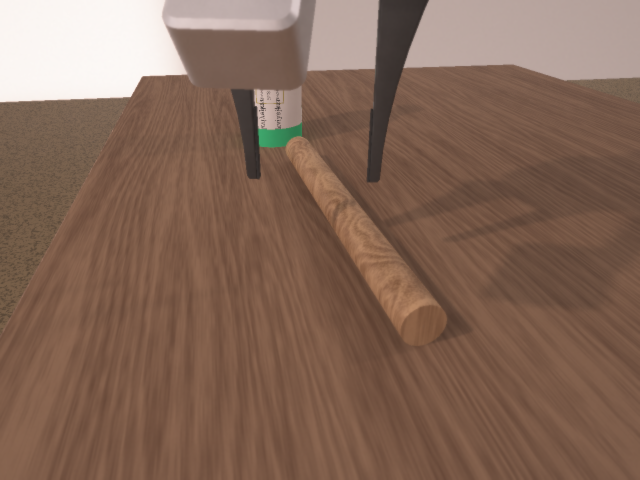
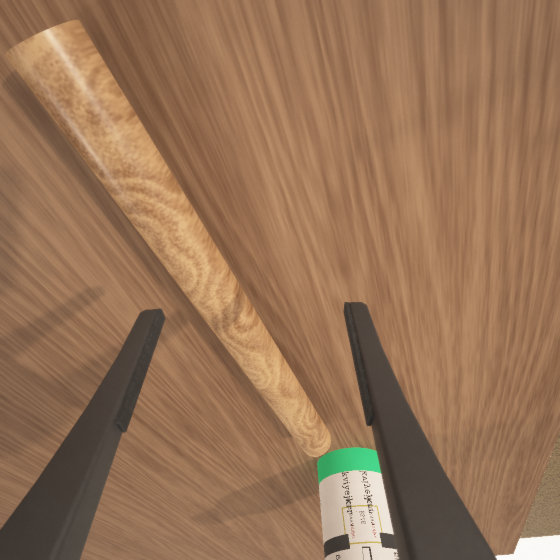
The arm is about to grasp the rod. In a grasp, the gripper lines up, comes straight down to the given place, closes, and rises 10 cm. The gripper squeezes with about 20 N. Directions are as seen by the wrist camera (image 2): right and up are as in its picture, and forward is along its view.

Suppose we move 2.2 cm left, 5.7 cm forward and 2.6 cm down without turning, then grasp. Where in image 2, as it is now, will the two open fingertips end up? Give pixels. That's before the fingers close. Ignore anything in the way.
(156, 359) and (268, 356)

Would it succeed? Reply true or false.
false
